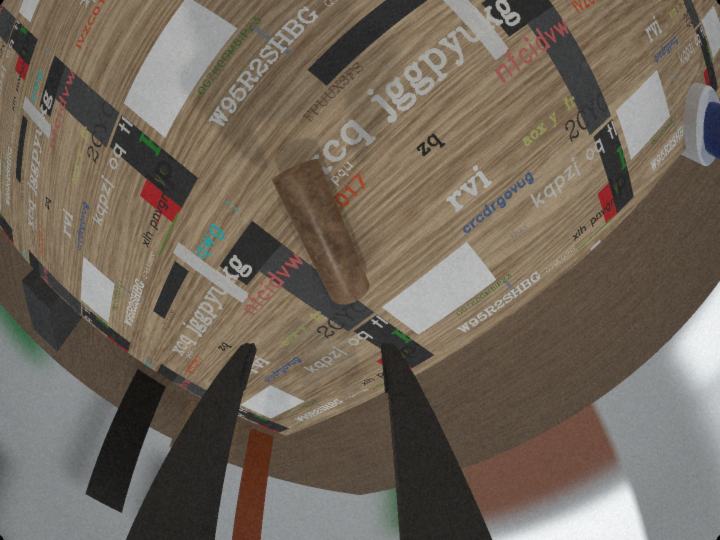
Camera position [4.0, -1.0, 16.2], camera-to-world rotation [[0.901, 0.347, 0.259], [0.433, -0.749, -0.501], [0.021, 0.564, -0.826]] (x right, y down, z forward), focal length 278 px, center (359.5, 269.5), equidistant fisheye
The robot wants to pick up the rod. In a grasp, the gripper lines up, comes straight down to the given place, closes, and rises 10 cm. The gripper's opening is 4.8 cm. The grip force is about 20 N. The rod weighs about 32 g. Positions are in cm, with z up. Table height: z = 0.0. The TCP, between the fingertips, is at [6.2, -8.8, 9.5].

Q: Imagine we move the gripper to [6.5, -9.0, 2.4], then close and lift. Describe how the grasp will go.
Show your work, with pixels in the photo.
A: Open fingertips: [292, 256] and [374, 253]
Their height above the table: 2.4 cm
Way in: clear.
The fingers overlap it by 0.4 cm from their tips.
They meet a corner or a slope.
That's too steep for friction to hold.
Answer: It slips out of the fingers as they lift.

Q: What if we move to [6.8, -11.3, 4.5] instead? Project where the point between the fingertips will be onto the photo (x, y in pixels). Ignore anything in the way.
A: [320, 307]

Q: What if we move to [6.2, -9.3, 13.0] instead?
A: [302, 439]

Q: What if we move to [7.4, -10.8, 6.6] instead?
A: [332, 332]

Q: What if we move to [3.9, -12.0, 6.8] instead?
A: [258, 327]
